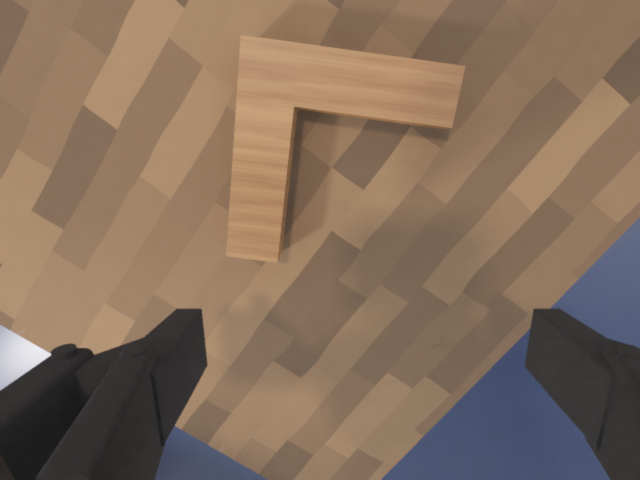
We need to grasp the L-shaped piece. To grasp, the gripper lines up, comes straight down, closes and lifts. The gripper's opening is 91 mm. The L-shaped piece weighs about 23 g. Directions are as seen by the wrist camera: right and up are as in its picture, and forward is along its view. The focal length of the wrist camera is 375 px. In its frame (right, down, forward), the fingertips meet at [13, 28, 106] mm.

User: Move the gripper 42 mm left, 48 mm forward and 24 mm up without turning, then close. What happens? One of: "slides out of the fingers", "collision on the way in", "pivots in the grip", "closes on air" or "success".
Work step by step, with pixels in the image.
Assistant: Open fingertips: [139, 250] and [360, 249]
Their height above the table: 5 mm
Way in: clear.
The fingers overlap it by 10 mm from their tips.
Width at the pads: 21 mm
Once gripped, the pads press on it about 5° from head-on.
Weight: about 23 g
Center of mass: [309, 129], 49 mm horizontally from the middle of where it's gripped
The pads can hold that.
Answer: success

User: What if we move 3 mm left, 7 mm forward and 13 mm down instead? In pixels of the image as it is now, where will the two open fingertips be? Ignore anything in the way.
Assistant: [201, 374] and [505, 376]

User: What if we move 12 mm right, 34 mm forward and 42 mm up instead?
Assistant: [264, 201] and [510, 200]

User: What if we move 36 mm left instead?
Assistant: [79, 338] and [401, 338]
